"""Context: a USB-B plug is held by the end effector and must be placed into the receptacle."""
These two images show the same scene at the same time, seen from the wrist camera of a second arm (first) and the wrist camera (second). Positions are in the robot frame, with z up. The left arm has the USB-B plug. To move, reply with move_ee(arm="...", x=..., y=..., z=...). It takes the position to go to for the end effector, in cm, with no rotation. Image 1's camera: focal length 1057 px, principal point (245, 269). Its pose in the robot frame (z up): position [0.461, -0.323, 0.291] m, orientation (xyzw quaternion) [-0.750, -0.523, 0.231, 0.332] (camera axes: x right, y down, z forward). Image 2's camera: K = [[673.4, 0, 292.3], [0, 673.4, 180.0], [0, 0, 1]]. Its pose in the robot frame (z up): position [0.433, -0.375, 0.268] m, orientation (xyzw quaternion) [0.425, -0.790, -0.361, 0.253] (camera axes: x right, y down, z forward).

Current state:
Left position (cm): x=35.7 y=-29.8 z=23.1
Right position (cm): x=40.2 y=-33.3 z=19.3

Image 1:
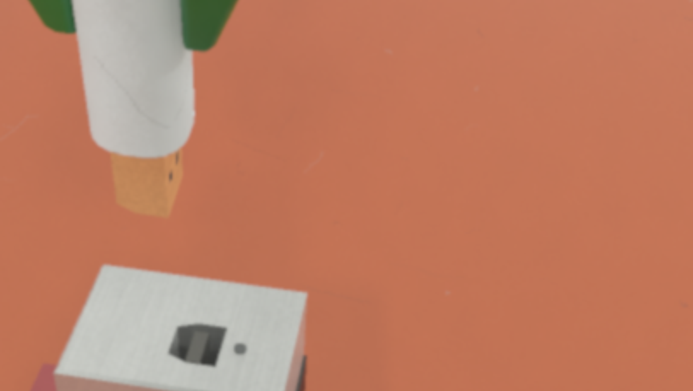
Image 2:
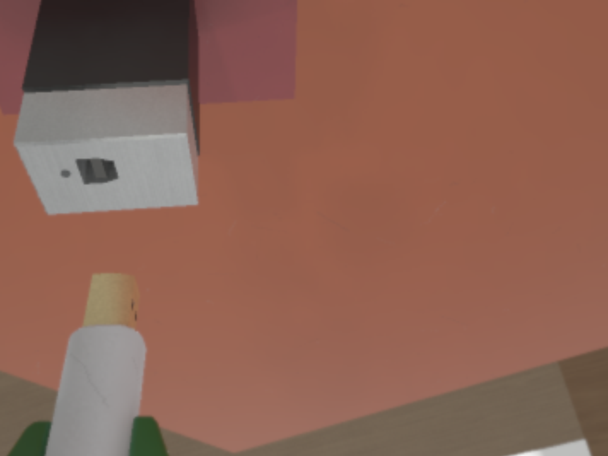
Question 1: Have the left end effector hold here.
move_ee(arm="left", x=35.7, y=-29.8, z=23.1)
